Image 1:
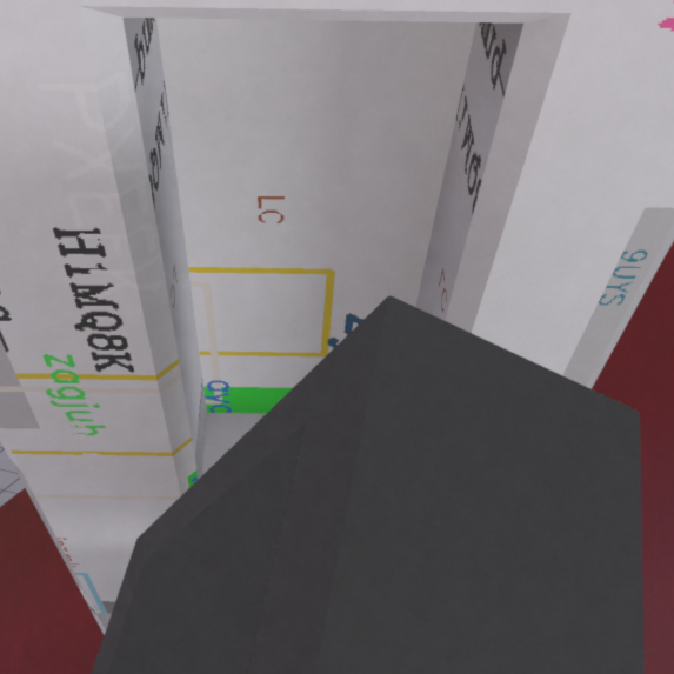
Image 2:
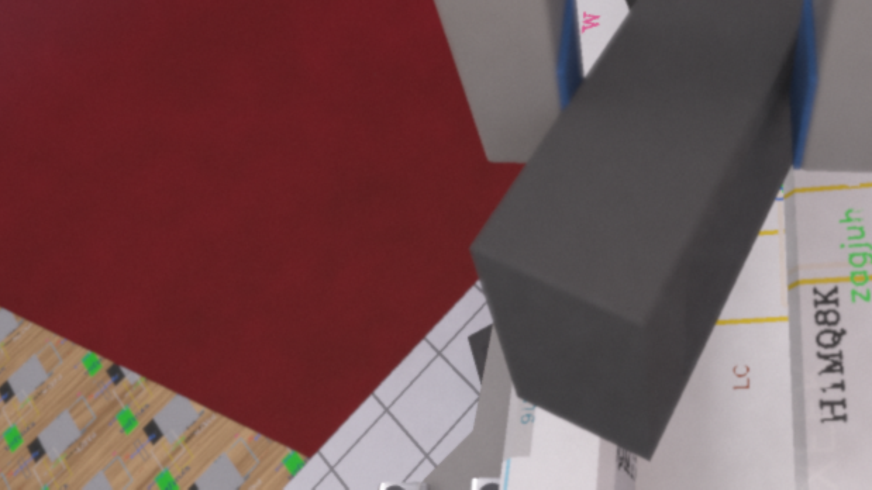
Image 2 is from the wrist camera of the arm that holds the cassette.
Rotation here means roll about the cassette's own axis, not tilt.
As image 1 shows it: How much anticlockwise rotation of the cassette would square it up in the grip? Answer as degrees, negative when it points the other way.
24

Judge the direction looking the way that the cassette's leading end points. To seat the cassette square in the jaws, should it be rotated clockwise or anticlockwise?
anticlockwise

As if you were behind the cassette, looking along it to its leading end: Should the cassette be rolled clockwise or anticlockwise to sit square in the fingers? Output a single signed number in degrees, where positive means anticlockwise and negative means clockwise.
24

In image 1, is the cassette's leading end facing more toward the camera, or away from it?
away

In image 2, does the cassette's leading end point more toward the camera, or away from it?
away

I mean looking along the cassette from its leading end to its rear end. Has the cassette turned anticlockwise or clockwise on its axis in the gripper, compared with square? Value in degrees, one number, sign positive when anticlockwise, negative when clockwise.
24
